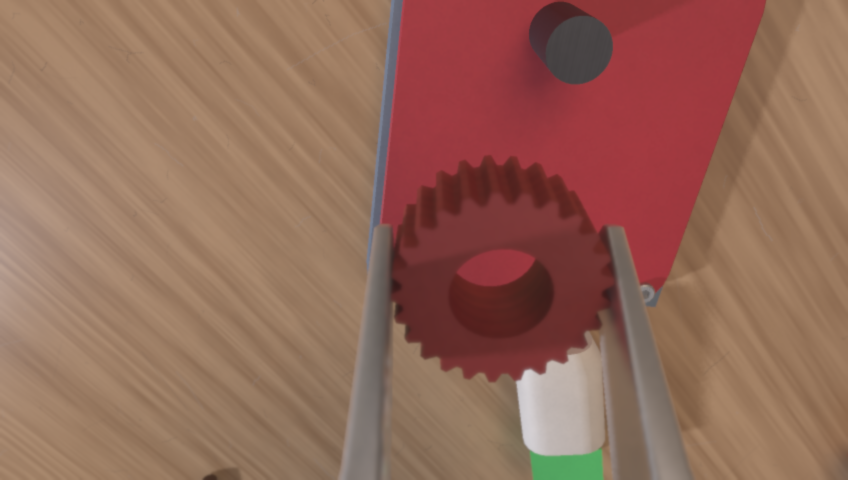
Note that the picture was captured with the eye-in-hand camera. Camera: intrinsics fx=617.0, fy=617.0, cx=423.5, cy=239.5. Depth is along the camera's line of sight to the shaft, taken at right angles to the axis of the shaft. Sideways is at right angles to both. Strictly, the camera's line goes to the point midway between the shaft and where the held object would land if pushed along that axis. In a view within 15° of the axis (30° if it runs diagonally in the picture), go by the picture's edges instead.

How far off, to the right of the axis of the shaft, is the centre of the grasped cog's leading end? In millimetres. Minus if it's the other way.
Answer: -25.6
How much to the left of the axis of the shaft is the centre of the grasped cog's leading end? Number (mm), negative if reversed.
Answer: 25.6
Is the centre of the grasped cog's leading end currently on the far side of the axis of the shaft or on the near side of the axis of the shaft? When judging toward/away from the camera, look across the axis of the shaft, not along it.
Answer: far side
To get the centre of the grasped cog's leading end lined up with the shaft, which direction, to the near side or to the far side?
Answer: near side
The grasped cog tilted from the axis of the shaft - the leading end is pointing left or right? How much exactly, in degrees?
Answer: 0 degrees
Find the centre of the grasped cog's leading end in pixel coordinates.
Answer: [492, 247]
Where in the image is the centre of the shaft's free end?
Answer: [579, 51]
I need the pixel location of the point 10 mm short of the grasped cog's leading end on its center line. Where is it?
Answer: [499, 284]
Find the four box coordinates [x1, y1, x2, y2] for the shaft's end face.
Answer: [545, 15, 612, 84]
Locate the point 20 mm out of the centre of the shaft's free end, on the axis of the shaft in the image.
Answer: [608, 76]
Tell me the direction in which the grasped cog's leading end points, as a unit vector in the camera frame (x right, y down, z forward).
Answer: [0.01, -0.46, 0.89]
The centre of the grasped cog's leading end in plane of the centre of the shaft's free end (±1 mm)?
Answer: no
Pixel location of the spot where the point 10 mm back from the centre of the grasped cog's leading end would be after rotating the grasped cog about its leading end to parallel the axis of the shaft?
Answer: [499, 284]
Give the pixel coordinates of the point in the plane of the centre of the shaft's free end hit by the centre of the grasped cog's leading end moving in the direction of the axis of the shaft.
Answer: [474, 158]
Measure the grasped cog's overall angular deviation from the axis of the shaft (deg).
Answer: 0
